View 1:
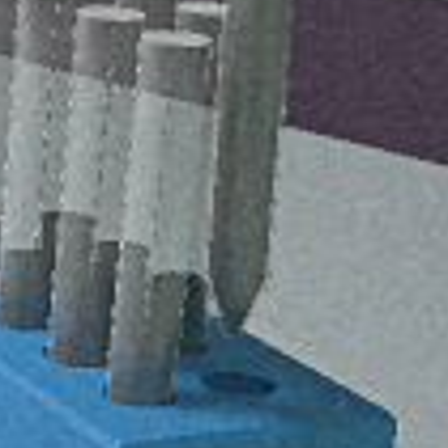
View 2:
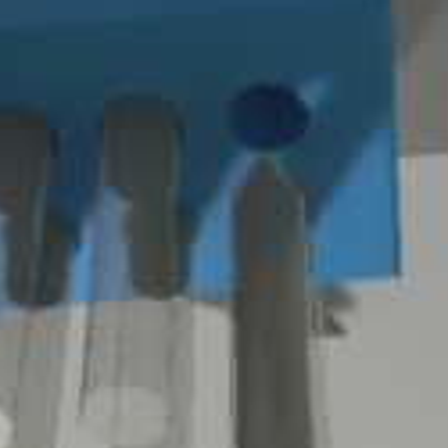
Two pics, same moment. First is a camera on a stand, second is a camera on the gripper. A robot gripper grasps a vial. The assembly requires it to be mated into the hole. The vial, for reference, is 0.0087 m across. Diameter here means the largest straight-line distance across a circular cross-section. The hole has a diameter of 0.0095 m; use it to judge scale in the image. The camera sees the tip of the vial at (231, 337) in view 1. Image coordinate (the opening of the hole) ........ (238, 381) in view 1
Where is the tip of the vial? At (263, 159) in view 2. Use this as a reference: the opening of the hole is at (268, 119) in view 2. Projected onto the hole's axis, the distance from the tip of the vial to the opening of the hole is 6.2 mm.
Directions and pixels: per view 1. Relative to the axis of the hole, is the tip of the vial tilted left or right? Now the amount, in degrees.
1.7° right

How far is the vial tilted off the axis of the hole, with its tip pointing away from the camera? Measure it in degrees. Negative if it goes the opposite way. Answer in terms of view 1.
1.1
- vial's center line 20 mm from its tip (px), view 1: (243, 191)
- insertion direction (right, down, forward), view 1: [-0.05, 0.95, 0.31]
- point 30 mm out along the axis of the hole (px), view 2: (275, 287)
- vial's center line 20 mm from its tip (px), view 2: (268, 277)
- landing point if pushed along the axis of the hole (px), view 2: (262, 128)
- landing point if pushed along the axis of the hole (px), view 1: (226, 380)
